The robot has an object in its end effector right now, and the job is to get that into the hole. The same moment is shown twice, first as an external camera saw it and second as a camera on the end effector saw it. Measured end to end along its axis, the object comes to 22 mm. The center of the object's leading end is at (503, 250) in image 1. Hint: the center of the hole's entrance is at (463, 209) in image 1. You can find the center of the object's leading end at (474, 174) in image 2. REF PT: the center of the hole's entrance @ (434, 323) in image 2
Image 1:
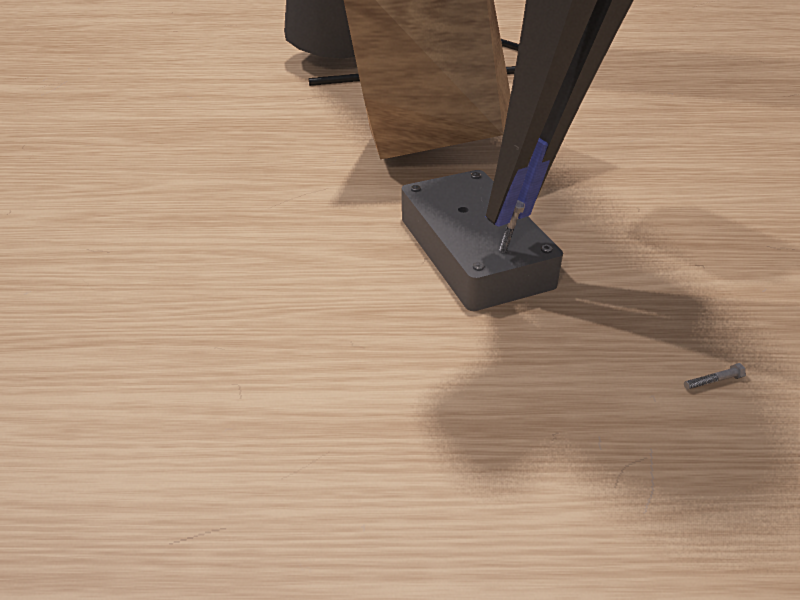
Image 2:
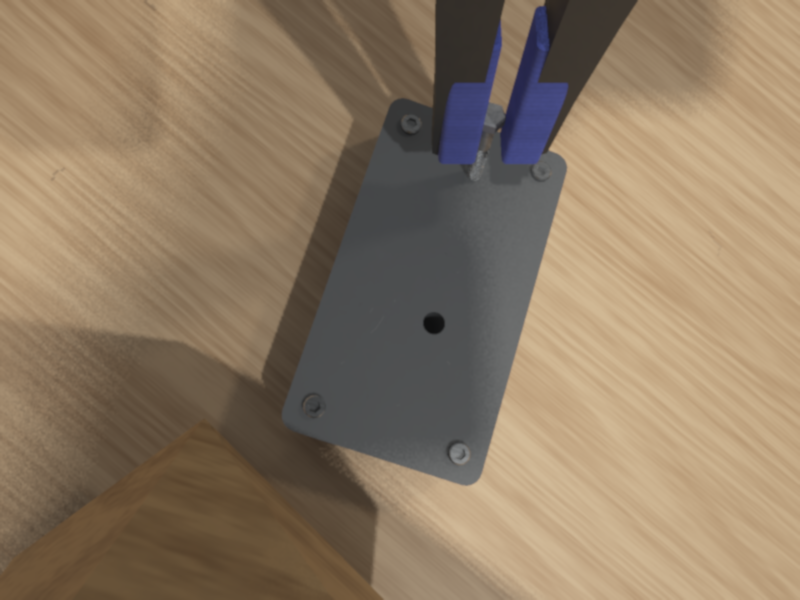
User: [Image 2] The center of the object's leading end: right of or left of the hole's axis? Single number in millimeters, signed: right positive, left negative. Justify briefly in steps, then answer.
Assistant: Tip at (474, 174), hole at (434, 323)
Gap along the axis ≈ 0.3 mm
Pushed straight in, it lands at (473, 175)
Its miss has a component of 42.0 px right
Scale that way ≈ 4.83 px/mm
Offset = 42.0 / 4.83 = 8.7 mm
So: 8.7
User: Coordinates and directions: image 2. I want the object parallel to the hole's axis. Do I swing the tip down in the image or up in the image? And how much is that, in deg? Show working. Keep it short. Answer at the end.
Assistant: Tip at (474, 174)
20 mm back along its center line: (490, 119)
If it were straight, that would be at (502, 133)
The difference has a component of 14.1 px up in the image
At about 5.35 px/mm, that's 14.1 / 5.35 = 2.6 mm
Its tail end leans asin(2.6 / 20) = 7° that way, so its tip points down in the image
So: up, 7°
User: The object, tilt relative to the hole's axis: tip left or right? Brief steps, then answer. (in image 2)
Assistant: Tip at (474, 174)
20 mm back along its center line: (490, 119)
If it were straight, that would be at (502, 133)
The difference has a component of 11.1 px left
At about 5.53 px/mm, that's 11.1 / 5.53 = 2.0 mm
Its tail end leans asin(2.0 / 20) = 6° that way, so its tip points right
So: right
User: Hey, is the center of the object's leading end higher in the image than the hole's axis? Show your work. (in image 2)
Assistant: Tip at (474, 174), hole at (434, 323)
Gap along the axis ≈ 0.3 mm
Pushed straight in, it lands at (473, 175)
Its miss has a component of 149.3 px up in the image
Scale that way ≈ 4.79 px/mm
Offset = 149.3 / 4.79 = 31.2 mm
So: yes
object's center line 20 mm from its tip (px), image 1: (517, 207)
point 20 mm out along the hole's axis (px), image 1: (465, 166)
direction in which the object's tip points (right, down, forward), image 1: [-0.15, 0.73, 0.66]
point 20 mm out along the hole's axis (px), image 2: (455, 308)
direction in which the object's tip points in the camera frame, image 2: [-0.03, 0.29, 0.96]
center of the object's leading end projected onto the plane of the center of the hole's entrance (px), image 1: (503, 251)
